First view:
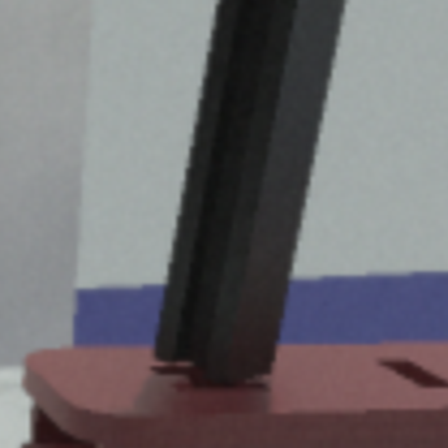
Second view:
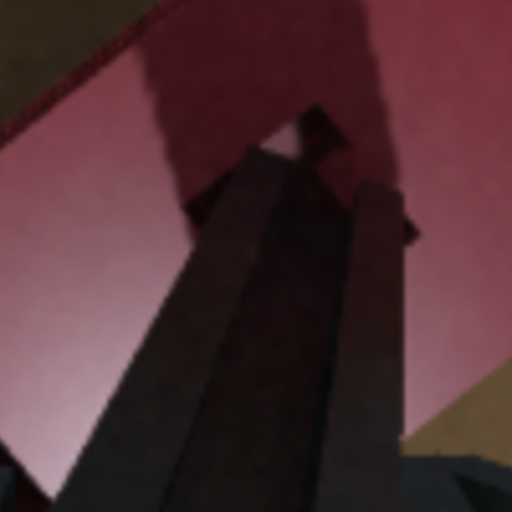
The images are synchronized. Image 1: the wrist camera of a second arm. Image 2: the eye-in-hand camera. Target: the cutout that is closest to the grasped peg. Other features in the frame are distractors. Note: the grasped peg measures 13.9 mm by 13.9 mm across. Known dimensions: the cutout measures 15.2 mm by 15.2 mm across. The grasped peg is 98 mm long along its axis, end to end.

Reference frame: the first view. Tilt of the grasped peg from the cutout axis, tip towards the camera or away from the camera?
away
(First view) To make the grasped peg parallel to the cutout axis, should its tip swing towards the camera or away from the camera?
towards
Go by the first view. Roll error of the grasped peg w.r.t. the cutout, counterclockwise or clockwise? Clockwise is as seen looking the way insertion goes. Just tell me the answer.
counterclockwise
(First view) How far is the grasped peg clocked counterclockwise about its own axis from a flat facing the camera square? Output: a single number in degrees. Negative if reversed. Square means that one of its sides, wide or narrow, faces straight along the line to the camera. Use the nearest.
-32
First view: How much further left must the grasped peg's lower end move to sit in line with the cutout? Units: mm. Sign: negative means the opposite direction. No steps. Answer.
0.4
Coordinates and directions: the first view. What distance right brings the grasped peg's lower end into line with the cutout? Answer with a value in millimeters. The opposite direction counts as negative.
-0.4
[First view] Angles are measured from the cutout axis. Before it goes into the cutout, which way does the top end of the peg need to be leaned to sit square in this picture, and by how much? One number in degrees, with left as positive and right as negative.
6°
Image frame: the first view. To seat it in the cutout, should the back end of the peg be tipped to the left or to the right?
left
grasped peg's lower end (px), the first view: (212, 366)
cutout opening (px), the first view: (208, 377)
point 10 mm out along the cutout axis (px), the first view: (213, 315)
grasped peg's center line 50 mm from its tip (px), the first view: (271, 54)
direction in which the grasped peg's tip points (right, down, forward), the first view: [-0.19, 0.96, 0.22]
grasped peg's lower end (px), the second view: (302, 243)
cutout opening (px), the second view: (301, 222)
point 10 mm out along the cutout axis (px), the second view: (309, 245)
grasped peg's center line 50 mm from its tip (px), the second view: (260, 401)
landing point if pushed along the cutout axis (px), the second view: (301, 239)
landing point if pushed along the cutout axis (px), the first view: (211, 375)
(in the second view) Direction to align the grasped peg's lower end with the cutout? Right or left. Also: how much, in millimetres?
0.0 mm
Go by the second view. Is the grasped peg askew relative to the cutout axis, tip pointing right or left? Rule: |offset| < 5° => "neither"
right
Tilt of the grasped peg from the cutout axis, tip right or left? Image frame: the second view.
right
